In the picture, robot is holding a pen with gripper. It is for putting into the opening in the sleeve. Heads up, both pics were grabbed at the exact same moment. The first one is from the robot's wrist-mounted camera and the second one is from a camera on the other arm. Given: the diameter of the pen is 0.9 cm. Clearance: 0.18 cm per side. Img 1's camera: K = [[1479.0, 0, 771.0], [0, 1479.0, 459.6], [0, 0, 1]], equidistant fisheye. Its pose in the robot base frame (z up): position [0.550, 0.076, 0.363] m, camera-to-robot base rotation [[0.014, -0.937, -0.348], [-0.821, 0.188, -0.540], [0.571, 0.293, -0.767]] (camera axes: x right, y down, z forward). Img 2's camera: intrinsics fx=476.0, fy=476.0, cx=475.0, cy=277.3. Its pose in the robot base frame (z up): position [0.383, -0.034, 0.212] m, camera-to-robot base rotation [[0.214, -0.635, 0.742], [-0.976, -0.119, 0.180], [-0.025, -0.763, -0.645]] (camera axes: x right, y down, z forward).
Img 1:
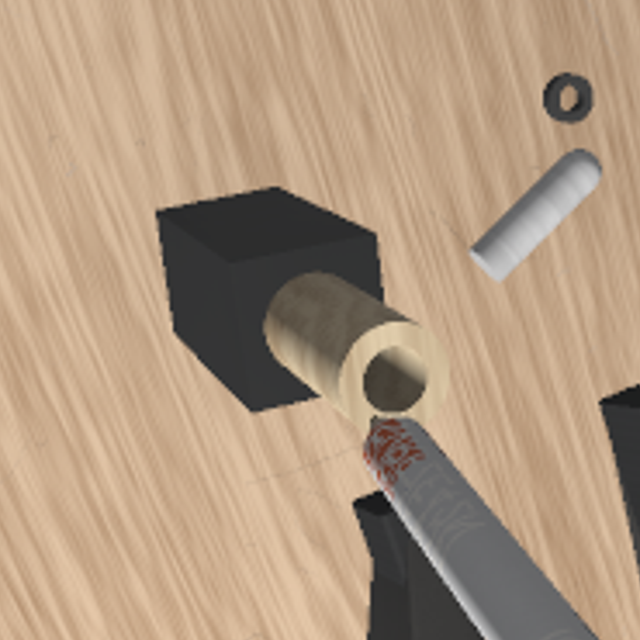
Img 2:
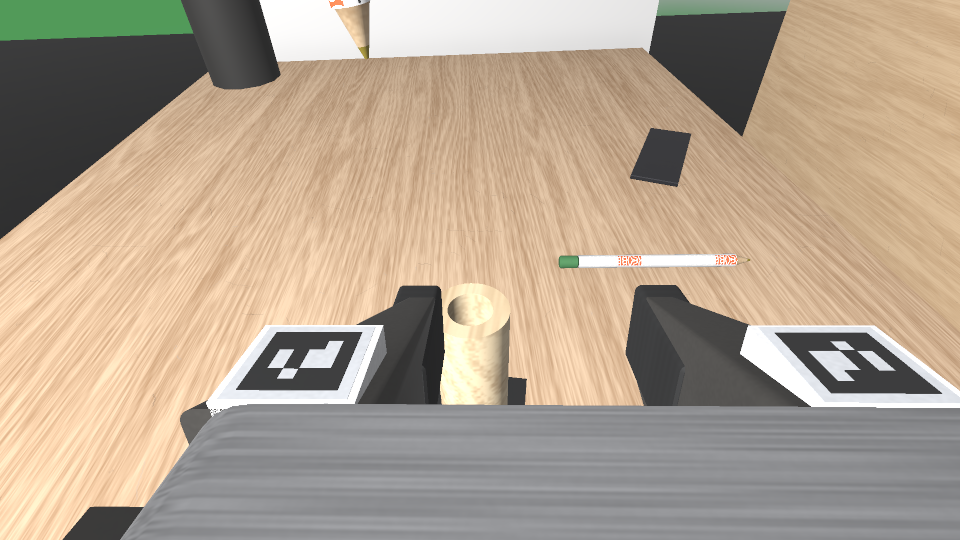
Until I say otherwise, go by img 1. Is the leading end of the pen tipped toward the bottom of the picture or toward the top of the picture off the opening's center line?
Up

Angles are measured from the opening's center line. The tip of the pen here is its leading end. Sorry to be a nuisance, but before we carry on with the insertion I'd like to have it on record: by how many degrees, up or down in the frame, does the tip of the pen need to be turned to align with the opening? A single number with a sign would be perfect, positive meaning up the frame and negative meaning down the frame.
-4°

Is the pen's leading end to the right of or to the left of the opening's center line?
Left

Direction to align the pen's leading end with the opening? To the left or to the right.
Right
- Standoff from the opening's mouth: 59 mm
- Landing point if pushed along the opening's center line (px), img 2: [400, 266]
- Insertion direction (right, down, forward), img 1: [-0.57, -0.29, 0.77]
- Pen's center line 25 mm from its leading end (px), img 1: [427, 490]

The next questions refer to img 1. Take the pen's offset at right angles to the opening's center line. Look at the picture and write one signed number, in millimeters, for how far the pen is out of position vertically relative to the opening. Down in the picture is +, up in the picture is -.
-15 mm

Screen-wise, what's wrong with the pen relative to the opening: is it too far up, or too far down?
It's too far up on the screen.
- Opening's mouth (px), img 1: [395, 380]
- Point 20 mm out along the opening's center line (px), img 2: [467, 249]
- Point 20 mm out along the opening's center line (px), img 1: [437, 409]
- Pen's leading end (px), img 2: [366, 58]
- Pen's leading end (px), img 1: [374, 418]
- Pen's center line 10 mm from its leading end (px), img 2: [353, 8]
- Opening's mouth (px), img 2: [470, 309]
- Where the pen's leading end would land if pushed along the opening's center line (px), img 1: [256, 324]
